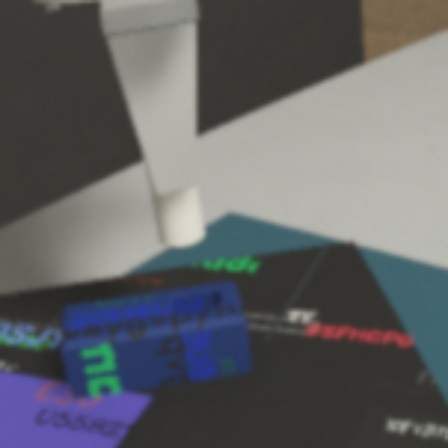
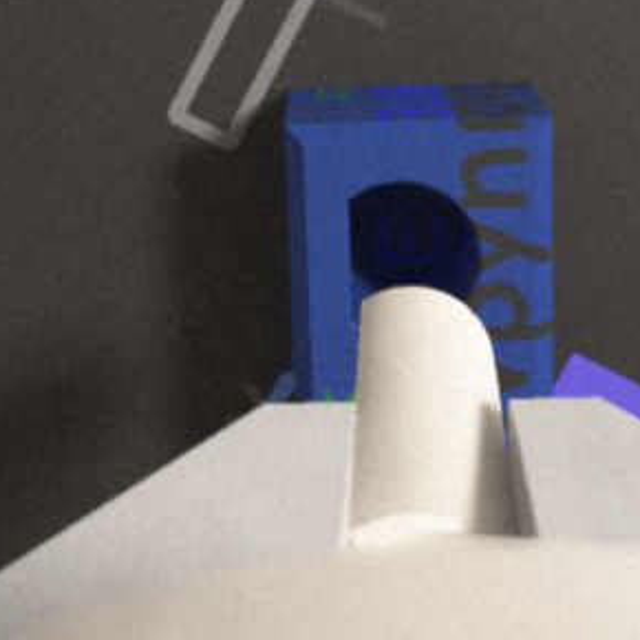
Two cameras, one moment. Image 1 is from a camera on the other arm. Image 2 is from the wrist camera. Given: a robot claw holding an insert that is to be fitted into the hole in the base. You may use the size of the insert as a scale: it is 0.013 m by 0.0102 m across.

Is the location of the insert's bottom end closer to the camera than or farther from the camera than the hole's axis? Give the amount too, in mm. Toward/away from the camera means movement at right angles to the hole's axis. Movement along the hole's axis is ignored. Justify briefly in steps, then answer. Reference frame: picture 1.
Picture 1: tip at (181, 238), hole at (196, 300)
Picture 2: tip at (410, 362), hole at (399, 260)
Let g be the gap along the axis, d the offset away from picture 1's camera, and s the offset to the right in picture 1
s ≈ -1.8 mm
In picture 1 it looks 18.0 mm out along the axis: 0.87 g + 0.49 d = 18.0
In picture 2 it looks -0.1 mm across the axis (right is positive): -0.99 d + 0.14 s = -0.1
Solving: g = 20.8 mm, d = -0.2 mm
So: 0.2 mm closer

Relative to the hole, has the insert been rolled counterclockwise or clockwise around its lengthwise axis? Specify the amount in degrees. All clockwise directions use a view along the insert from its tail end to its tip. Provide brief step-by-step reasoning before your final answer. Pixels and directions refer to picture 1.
Across its tip, its midline runs from (161, 242) to (202, 234)
Matched to the hole, that would run from (161, 242) to (202, 234)
So it's rolled about 0°
So: 0°

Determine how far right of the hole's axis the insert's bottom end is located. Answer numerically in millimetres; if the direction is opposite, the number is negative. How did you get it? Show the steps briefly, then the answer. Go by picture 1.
Tip at (181, 238), hole at (196, 300)
Gap along the axis ≈ 20.7 mm
Pushed straight in, it lands at (190, 301)
Its miss has a component of 6.0 px left
Scale that way ≈ 3.38 px/mm
Offset = 6.0 / 3.38 = 1.8 mm
So: -1.8

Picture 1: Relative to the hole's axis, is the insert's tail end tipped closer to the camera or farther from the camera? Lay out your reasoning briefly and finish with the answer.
If it were straight, the insert would be seen about 65° from end-on
It's seen about 67° from end-on
Its tail end leans 67 - 65 = 2° farther from the camera, so its tip points closer to the camera
So: farther
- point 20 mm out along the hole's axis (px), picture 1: (188, 239)
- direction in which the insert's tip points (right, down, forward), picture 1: [0.13, 0.88, 0.46]
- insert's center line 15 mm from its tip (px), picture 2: (412, 450)
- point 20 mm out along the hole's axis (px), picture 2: (409, 337)
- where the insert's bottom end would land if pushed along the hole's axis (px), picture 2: (400, 278)
